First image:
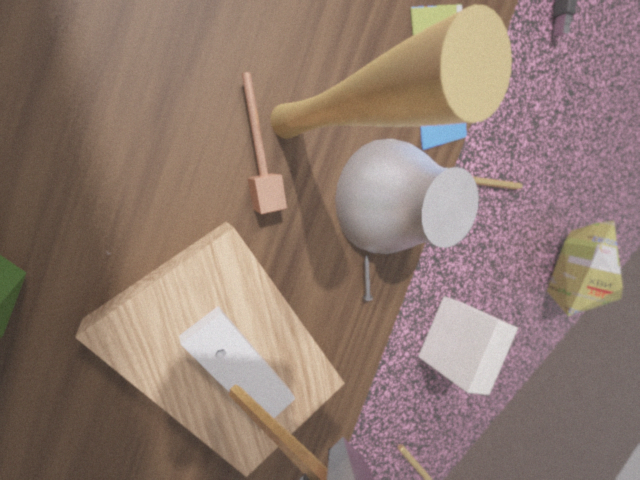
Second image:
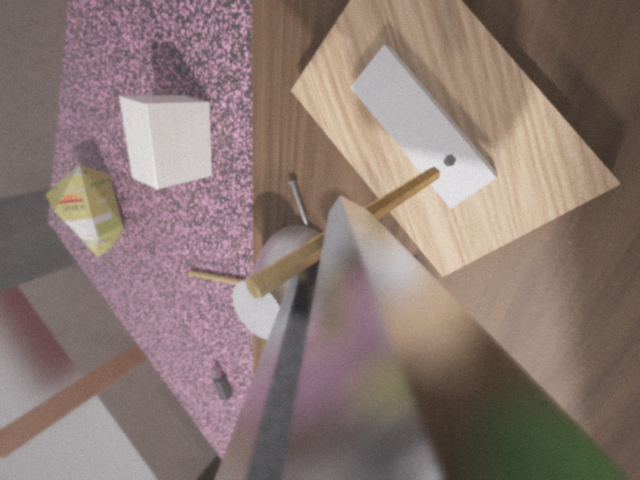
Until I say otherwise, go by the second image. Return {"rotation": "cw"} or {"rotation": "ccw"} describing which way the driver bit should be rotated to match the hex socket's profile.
{"rotation": "cw"}
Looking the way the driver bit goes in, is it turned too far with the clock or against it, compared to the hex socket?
Against it
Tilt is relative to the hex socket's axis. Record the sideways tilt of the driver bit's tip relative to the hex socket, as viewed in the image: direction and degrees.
Right, 12°
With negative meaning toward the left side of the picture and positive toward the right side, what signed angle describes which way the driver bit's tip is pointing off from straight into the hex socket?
+12°
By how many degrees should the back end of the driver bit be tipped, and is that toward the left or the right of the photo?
12°, toward the right.
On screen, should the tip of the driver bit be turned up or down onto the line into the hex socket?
down
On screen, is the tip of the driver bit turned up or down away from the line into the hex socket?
up
